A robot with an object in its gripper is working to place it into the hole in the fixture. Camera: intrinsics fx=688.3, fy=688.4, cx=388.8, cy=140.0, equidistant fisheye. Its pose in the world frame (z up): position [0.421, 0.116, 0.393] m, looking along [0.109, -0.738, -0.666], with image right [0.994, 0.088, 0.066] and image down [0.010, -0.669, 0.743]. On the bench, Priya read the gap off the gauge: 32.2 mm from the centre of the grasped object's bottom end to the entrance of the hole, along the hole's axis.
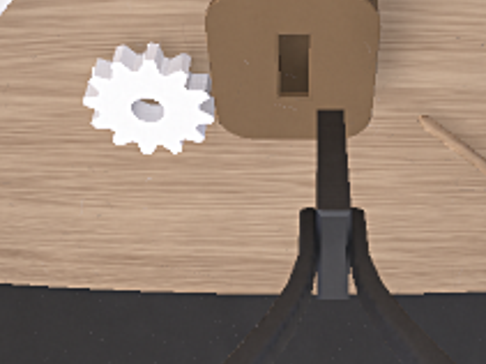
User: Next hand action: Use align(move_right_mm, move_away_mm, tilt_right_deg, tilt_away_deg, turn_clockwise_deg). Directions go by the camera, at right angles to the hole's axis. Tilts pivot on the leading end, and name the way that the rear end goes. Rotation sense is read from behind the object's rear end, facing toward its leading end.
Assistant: align(-10.8, 0.1, 0, 21, 0)
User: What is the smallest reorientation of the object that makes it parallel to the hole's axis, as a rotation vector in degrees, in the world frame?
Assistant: [21, 0, 0]
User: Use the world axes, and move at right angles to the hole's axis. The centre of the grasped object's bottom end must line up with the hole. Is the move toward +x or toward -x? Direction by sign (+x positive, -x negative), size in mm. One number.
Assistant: -10.8
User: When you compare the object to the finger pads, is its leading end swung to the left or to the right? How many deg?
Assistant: 0°
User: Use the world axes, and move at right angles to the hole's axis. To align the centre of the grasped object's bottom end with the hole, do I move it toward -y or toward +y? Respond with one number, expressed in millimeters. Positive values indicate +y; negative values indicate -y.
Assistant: -0.1
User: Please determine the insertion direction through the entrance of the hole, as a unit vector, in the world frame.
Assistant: [0.00, 0.00, -1.00]
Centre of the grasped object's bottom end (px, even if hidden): (329, 147)
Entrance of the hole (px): (293, 68)
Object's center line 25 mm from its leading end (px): (330, 195)
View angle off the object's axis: 28°
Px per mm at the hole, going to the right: 3.2
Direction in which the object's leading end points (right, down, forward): [-0.09, -0.46, 0.89]
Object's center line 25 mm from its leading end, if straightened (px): (330, 221)
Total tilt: 21°
